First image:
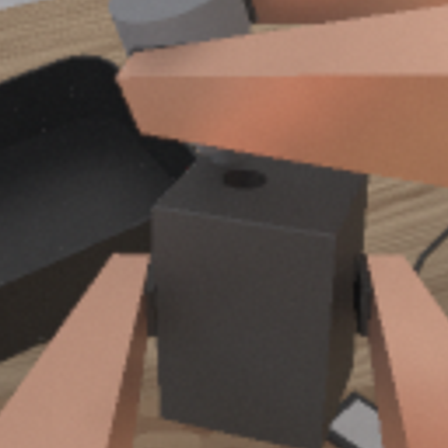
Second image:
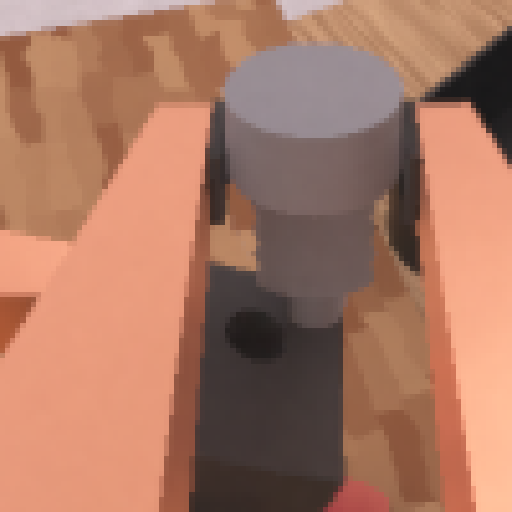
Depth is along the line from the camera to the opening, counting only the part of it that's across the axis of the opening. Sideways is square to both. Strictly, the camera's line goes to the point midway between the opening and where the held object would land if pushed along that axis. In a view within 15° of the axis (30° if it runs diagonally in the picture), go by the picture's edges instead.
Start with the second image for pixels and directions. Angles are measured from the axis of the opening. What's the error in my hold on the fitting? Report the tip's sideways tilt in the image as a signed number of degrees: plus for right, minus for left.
21°

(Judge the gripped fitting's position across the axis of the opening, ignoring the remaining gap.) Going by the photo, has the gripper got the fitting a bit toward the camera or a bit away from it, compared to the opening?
A bit away from the camera, 9 mm.

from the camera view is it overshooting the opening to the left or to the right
to the right

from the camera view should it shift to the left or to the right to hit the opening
to the left

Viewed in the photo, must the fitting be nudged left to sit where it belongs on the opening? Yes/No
Yes

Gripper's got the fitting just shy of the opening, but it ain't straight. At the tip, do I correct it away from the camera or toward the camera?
Away

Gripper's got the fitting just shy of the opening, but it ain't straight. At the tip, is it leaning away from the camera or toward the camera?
Toward

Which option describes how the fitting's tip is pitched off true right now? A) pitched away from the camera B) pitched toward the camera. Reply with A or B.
B
